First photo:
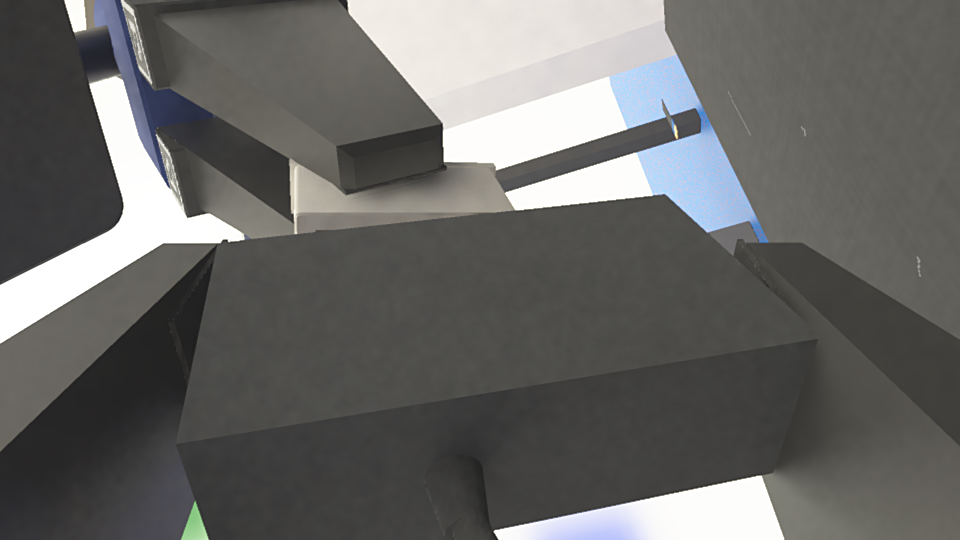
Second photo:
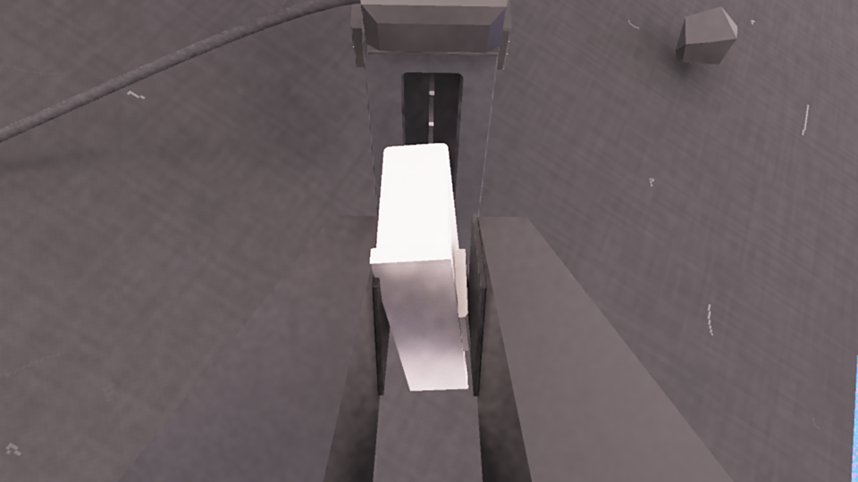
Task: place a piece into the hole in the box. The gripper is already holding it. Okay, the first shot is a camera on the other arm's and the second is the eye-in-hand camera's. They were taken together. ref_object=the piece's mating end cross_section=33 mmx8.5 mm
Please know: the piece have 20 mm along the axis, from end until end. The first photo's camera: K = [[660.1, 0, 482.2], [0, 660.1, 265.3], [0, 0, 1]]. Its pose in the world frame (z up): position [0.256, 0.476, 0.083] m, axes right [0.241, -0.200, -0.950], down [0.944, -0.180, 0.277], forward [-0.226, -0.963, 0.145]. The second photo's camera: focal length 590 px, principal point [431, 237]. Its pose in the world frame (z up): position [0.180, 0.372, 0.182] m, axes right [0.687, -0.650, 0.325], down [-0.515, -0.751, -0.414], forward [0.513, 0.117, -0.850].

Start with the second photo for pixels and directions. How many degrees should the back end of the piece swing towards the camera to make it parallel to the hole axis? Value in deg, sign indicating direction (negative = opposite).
0

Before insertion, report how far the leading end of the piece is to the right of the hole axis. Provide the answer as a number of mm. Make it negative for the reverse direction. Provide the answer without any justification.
0

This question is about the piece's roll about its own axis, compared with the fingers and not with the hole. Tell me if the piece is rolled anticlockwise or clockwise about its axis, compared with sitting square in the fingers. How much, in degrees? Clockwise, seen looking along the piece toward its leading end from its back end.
6° anticlockwise

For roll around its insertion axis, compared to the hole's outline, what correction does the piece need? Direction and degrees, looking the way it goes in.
Clockwise 7°

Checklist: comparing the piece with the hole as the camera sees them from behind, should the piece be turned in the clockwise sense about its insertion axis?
Yes

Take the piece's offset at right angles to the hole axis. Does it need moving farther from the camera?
No.

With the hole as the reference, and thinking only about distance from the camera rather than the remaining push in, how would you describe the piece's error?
Further from the camera than the target
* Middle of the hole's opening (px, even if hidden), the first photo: [405, 285]
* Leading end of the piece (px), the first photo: [410, 239]
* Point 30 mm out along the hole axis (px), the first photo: [382, 191]
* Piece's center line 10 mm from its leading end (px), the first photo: [401, 209]
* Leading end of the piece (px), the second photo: [428, 222]
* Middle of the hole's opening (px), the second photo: [430, 158]
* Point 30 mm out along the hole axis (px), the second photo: [429, 318]
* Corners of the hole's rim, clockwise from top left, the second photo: [400, 72], [463, 73], [453, 223], [405, 222]
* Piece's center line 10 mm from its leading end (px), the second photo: [427, 276]
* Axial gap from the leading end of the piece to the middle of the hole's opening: 12 mm
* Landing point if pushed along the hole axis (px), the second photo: [428, 168]
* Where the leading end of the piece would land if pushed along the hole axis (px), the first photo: [422, 281]

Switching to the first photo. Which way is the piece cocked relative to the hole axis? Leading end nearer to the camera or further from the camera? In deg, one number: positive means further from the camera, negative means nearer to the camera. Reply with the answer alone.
0
